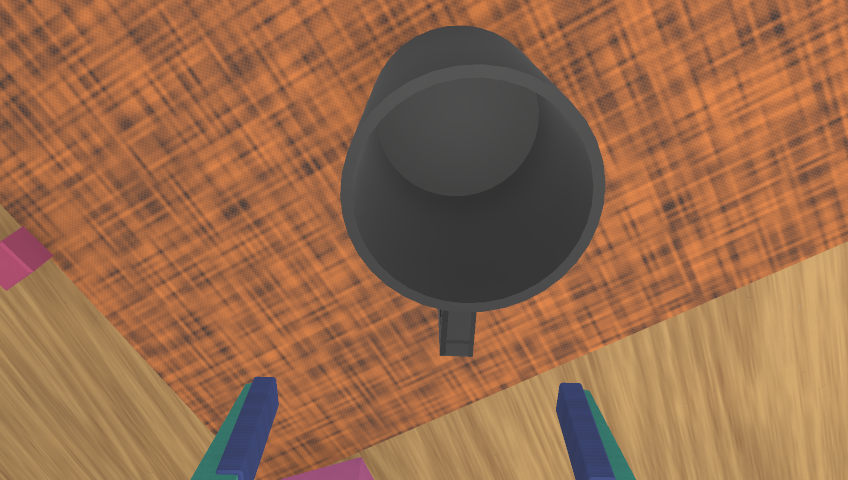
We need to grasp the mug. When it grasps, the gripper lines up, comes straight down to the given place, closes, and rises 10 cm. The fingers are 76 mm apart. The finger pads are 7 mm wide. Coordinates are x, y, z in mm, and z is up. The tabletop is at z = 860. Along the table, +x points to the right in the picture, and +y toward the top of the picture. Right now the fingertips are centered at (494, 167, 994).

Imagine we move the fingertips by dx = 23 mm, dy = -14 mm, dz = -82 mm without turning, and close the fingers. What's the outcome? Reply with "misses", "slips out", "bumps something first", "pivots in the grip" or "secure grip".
secure grip

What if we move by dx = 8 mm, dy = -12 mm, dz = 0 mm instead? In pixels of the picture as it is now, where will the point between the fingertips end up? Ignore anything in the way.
(447, 427)

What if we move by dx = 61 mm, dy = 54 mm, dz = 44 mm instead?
(776, 315)
